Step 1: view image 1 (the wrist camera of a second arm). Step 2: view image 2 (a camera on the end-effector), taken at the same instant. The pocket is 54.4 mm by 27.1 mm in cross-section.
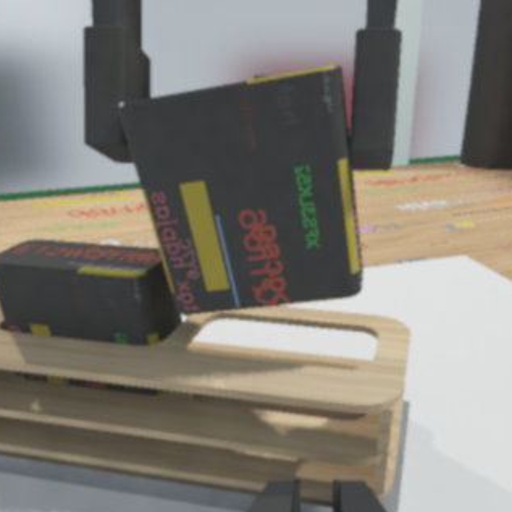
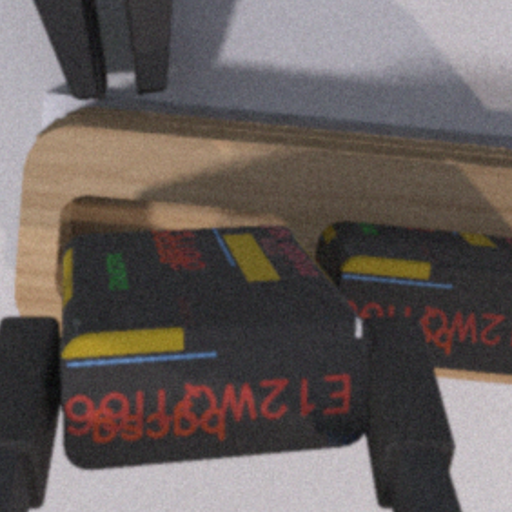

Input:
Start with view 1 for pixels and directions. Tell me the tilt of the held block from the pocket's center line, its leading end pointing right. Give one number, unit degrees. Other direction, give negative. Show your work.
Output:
Leading end at (272, 292)
50 mm back along its center line: (231, 85)
If it were straight, that would be at (264, 83)
The difference has a component of 33.1 px left
At about 4.42 px/mm, that's 33.1 / 4.42 = 7.5 mm
Its rear end leans asin(7.5 / 50) = 9° that way, so its leading end points right
=> 9

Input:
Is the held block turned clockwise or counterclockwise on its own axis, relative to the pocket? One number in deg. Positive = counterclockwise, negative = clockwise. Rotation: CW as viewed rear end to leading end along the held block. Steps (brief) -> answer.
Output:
Across its leading end, its midline runs from (188, 301) to (361, 282)
Matched to the pocket, that would run from (192, 297) to (360, 286)
So it's rolled about 6° counterclockwise
=> 6

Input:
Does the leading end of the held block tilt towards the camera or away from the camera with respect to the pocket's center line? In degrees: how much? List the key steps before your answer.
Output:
If it were straight, the held block would be seen about 68° from end-on
It's seen about 71° from end-on
Its rear end leans 71 - 68 = 3° away from the camera, so its leading end points towards the camera
=> Towards, 3 degrees
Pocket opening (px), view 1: (282, 338)
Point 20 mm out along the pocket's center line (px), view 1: (280, 272)
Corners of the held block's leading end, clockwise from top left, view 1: (200, 287), (362, 269), (359, 297), (176, 316)
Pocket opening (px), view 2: (173, 260)
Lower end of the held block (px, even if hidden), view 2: (181, 279)
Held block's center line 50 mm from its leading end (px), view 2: (221, 393)
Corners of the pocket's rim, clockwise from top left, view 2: (61, 192), (295, 215), (282, 327), (52, 305)
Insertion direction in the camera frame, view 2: [0.00, -0.13, 0.99]
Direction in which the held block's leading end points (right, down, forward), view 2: [-0.16, -0.16, 0.97]
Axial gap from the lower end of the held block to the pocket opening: 14.4 mm
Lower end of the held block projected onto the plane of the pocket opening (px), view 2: (183, 258)
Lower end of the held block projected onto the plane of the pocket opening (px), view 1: (274, 338)

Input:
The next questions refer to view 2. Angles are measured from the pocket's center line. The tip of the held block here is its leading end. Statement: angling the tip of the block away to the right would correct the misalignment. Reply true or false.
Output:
true

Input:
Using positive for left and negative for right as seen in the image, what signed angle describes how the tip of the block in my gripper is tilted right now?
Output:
9°
